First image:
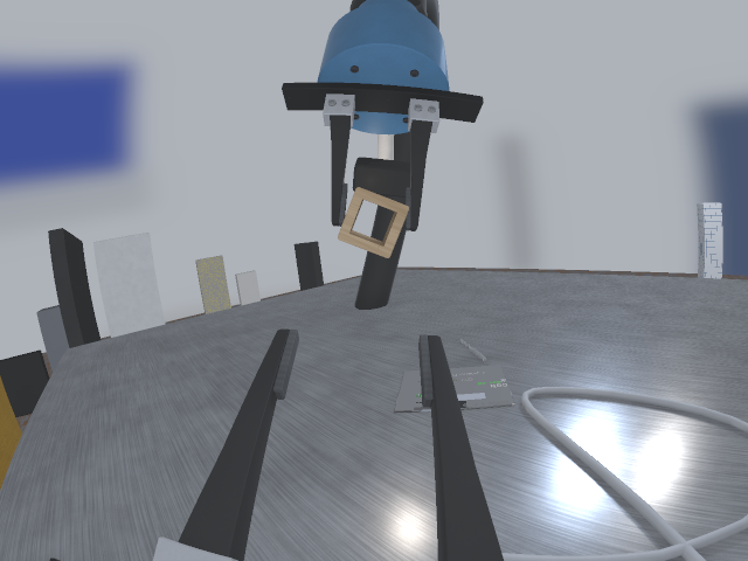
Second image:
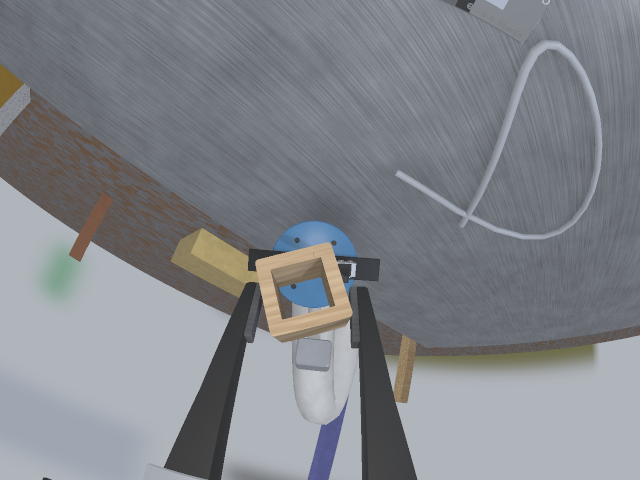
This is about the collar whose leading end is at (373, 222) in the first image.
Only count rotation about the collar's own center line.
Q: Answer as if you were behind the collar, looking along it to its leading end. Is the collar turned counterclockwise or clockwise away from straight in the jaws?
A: counterclockwise
